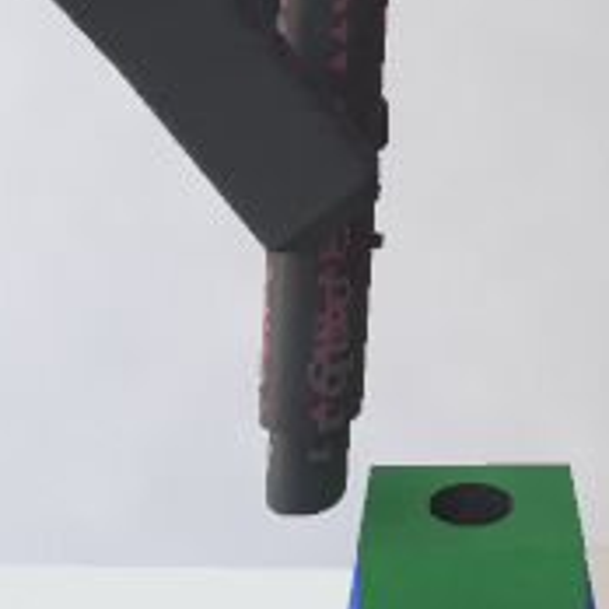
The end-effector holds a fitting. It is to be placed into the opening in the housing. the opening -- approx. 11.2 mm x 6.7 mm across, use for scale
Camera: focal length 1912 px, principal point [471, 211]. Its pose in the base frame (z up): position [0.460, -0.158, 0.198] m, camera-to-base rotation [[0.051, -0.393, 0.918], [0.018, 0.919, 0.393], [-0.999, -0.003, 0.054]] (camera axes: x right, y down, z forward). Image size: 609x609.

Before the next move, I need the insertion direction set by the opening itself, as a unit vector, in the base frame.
[-0.24, 0.97, 0.00]
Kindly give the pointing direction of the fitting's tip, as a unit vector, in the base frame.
[-0.22, 0.97, 0.08]
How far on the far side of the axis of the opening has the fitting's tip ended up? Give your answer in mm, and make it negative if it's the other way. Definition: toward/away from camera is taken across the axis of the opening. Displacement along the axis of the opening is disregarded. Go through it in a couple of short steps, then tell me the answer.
Tip at [306, 496], opening at [470, 503]
Gap along the axis ≈ 0.9 mm
Pushed straight in, it lands at [306, 507]
Its miss has a component of 0.1 px towards the camera
Scale that way ≈ 3.97 px/mm
Offset = 0.1 / 3.97 = 0.0 mm
Final answer: 0.0
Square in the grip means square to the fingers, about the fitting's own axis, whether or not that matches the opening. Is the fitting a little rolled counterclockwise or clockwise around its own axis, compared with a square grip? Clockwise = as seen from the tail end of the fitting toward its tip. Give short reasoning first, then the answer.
Across its tip, its midline runs from [273, 492] to [339, 501]
Square in the fingers, that would run from [271, 494] to [341, 499]
So it's rolled about 14° clockwise
Final answer: clockwise
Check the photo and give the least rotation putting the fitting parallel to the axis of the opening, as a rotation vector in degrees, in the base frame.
[-4, -1, 1]
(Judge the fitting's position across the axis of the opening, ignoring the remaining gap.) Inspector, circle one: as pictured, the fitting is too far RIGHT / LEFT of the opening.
Left
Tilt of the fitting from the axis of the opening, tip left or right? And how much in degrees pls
left, 4 degrees
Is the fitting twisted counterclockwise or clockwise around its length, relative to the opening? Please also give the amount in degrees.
clockwise, 14 degrees
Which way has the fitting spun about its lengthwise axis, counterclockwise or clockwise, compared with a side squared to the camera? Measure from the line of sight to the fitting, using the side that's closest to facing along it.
clockwise
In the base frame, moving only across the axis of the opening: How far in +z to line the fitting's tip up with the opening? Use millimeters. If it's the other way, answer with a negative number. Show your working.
Move right ≈ 12.8 mm, along [0.10, 0.02, -0.99]
Move away from the camera ≈ 0.0 mm, along [0.97, 0.24, 0.10]
z: 12.8 × -0.99 + 0.0 × 0.1 = -12.7 mm
Final answer: -12.7
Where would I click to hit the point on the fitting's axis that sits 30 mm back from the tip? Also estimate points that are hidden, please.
[328, 115]
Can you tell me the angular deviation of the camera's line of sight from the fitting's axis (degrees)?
71 degrees
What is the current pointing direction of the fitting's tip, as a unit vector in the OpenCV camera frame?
[-0.07, 0.98, 0.18]
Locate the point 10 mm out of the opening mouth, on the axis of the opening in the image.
[469, 379]
